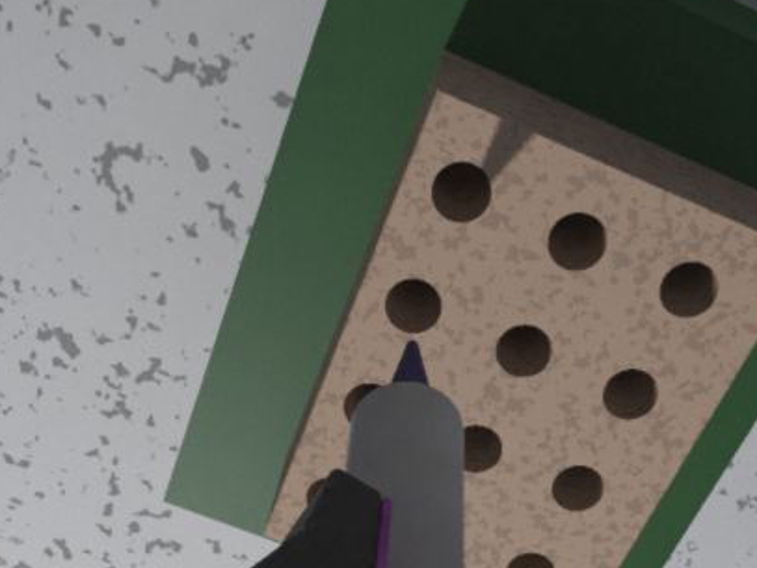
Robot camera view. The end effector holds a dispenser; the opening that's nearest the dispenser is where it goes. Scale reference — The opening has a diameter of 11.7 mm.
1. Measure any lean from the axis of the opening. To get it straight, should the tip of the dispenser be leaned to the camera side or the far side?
Lean it 5° to the far side.

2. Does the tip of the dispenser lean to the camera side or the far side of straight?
It leans to the camera side, by 5°.

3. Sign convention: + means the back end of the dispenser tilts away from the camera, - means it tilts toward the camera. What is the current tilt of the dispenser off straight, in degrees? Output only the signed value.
+5

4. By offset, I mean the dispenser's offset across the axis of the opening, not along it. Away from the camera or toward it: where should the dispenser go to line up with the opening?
Away from it

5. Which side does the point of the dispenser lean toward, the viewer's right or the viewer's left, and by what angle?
The viewer's left, 2°

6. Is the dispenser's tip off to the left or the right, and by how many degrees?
The left, 2°

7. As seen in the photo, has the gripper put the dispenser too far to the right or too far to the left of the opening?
It has put it too far to the right.
